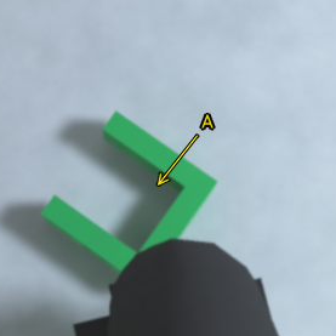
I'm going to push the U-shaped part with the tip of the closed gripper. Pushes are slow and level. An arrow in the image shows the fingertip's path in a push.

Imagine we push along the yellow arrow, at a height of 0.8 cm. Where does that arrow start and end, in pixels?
From [197, 135] to [158, 184]

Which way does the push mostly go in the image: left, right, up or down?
down

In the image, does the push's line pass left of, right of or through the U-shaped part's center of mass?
Through it

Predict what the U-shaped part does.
It slides along with almost no turn.
